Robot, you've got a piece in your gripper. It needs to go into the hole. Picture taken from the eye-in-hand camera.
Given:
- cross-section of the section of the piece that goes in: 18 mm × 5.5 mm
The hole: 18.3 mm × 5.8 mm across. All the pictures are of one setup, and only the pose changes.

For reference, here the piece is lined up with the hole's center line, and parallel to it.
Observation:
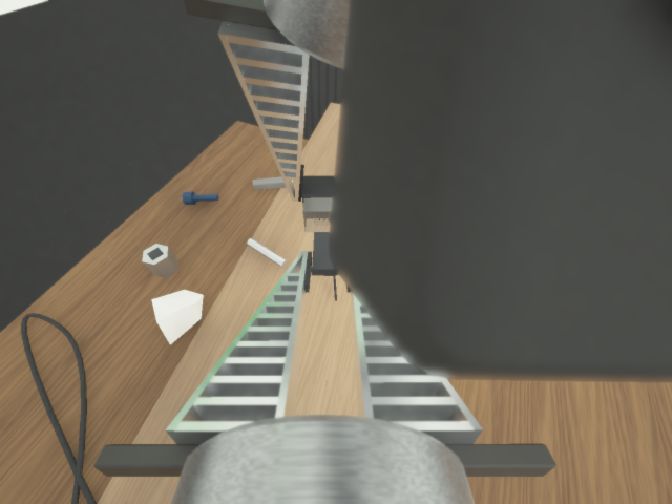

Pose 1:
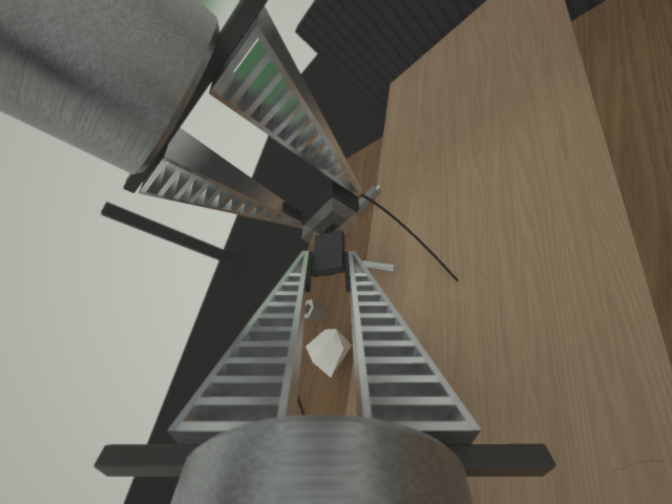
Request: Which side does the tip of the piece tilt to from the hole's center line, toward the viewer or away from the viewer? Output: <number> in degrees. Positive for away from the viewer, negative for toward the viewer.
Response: +1
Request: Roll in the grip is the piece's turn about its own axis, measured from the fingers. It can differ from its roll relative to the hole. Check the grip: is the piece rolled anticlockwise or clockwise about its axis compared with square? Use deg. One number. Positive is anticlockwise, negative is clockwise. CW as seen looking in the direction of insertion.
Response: +18
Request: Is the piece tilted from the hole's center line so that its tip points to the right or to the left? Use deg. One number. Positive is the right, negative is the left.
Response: +1
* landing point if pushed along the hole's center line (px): [330, 231]
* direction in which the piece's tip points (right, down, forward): [0.04, -0.78, 0.63]

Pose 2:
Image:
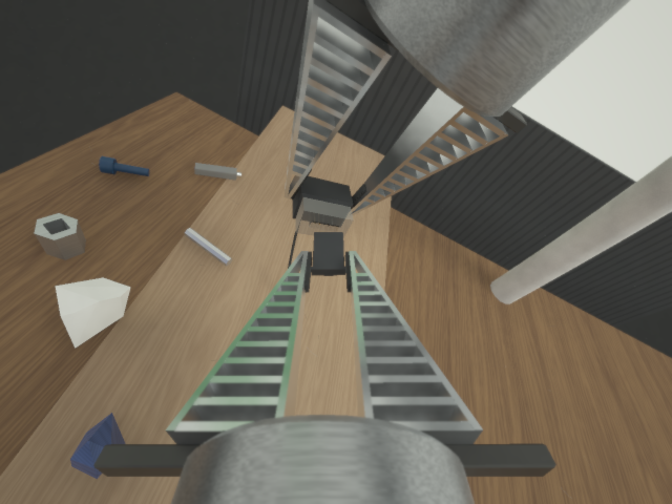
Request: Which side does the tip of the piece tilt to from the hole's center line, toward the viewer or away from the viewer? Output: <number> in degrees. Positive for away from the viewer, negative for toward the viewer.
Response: -1
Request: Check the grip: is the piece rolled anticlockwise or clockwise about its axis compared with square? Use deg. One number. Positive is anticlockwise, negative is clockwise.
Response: 0
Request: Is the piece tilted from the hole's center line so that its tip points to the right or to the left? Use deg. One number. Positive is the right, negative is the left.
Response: +6
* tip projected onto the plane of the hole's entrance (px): [327, 228]
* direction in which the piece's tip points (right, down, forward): [0.00, -0.80, 0.60]

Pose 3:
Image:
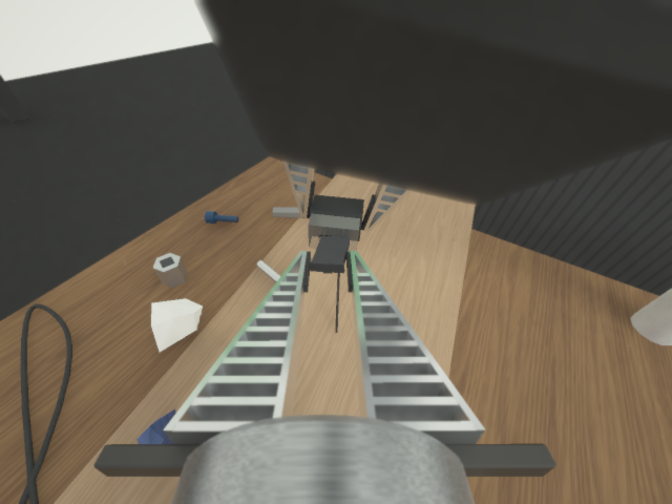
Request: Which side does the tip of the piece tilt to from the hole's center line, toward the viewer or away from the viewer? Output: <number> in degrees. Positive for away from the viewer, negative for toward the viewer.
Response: +5
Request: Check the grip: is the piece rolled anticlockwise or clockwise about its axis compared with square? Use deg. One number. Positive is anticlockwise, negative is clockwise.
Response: +4
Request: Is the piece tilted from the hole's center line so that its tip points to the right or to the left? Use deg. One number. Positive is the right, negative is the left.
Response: +4
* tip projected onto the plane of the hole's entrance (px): [336, 237]
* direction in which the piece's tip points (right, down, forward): [0.19, -0.61, 0.77]

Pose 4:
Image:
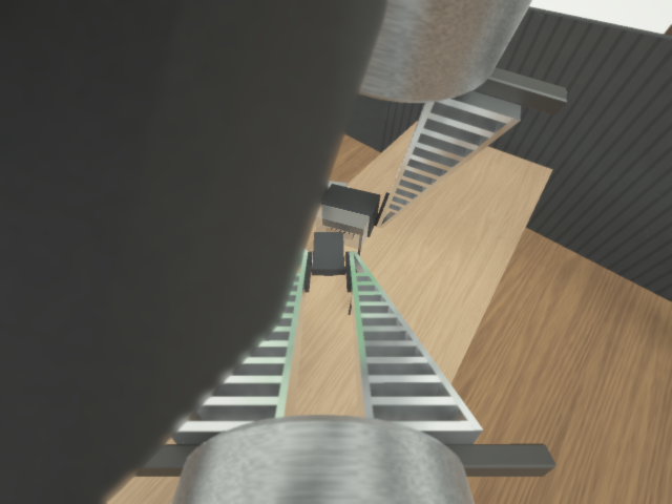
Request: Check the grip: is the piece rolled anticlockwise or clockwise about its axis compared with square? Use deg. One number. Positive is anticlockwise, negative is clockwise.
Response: 0
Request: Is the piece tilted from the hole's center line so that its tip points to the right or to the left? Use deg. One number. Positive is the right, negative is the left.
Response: -20
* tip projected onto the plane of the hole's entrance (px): [332, 228]
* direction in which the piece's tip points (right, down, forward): [0.00, -0.80, 0.60]

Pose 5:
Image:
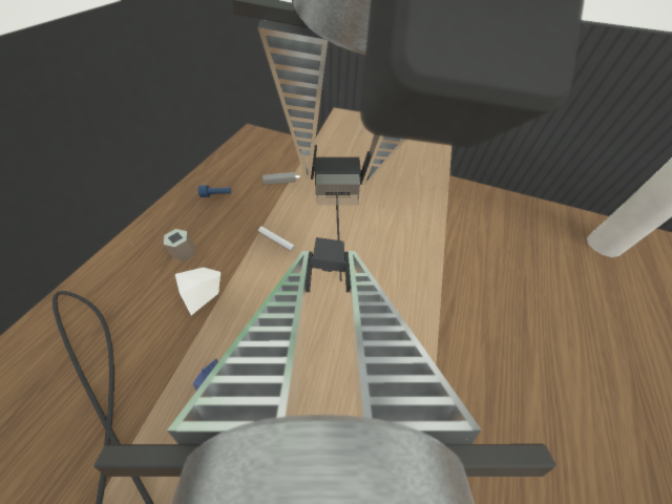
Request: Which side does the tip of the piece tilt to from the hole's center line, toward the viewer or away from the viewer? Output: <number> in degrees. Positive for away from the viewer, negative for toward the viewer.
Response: +22
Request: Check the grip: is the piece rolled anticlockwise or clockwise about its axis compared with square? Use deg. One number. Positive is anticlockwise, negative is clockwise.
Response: -8
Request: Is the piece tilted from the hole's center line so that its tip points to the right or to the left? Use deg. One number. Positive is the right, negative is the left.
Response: +1
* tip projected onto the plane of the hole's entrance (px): [329, 194]
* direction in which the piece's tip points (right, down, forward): [0.02, -0.49, 0.87]

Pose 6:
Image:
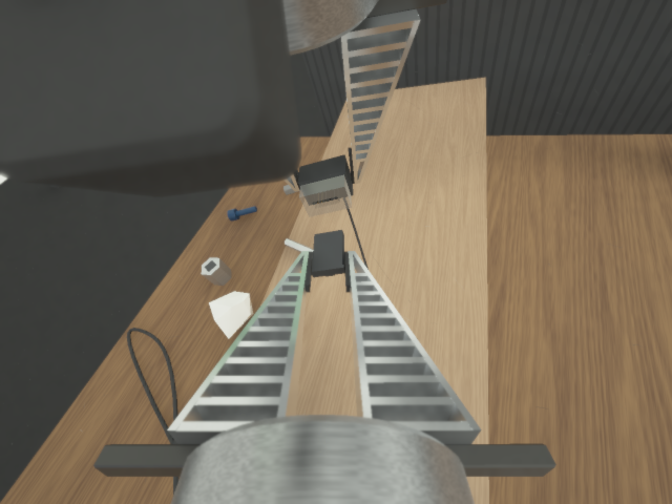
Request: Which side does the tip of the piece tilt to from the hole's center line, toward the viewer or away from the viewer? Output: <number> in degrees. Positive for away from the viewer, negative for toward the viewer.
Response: -1
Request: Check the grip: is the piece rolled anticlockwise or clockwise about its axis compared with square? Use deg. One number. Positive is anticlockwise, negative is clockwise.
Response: +15
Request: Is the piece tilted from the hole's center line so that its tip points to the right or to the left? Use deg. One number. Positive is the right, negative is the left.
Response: +1
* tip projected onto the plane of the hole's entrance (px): [329, 201]
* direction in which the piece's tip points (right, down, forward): [0.02, -0.81, 0.59]

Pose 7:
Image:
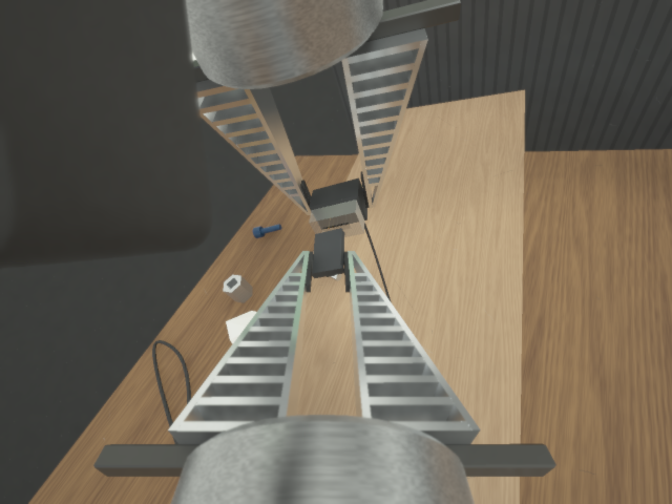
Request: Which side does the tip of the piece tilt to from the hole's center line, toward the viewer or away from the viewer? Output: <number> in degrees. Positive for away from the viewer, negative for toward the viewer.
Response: -8
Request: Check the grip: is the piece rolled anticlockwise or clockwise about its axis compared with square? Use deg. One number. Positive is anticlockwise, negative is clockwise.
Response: +23
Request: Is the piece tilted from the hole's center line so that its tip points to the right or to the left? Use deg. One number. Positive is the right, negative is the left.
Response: -4
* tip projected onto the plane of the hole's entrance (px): [331, 220]
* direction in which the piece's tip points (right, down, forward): [0.04, -0.85, 0.52]
